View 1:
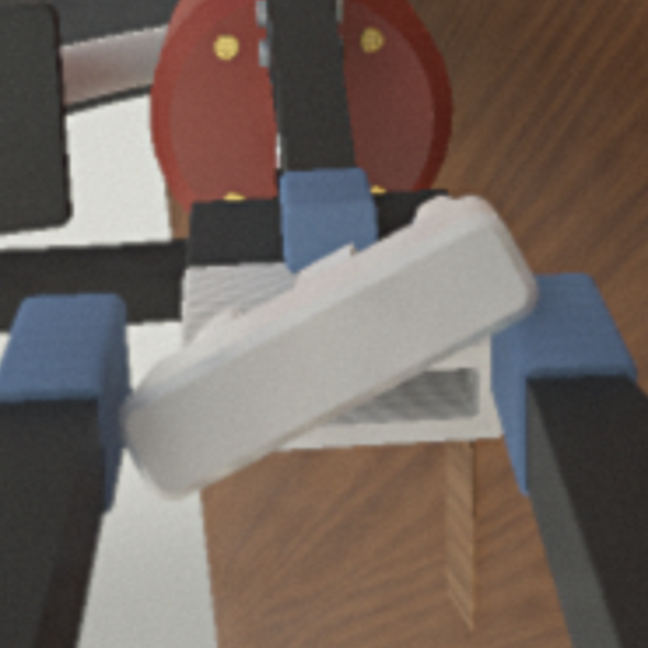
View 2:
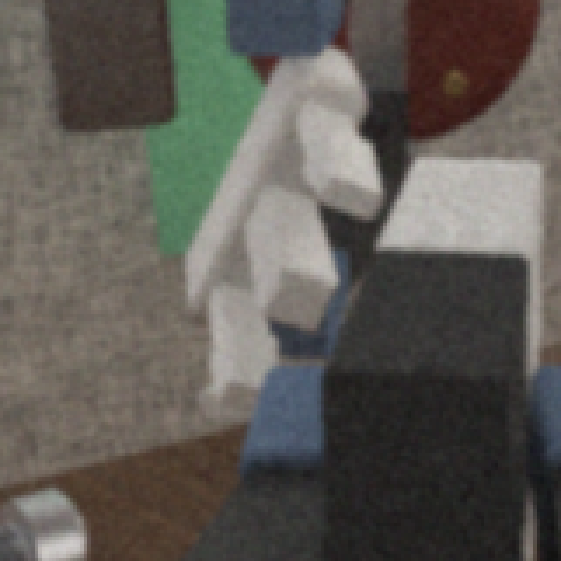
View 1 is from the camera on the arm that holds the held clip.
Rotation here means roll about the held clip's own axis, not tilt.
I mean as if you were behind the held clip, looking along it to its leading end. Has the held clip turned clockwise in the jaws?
no
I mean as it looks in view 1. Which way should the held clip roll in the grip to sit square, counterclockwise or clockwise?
clockwise
